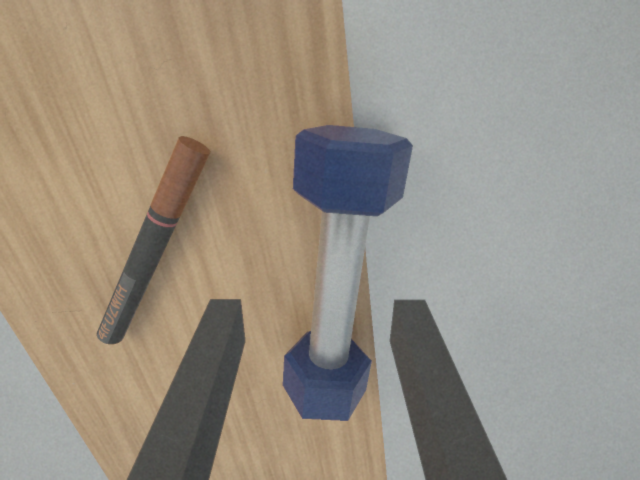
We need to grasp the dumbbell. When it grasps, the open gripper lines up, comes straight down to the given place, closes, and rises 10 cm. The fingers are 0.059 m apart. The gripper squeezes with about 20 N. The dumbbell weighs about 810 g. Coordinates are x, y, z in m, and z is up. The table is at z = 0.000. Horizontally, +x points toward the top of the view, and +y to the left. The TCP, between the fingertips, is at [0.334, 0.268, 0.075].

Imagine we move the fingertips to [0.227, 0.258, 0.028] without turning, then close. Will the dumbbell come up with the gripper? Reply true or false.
false
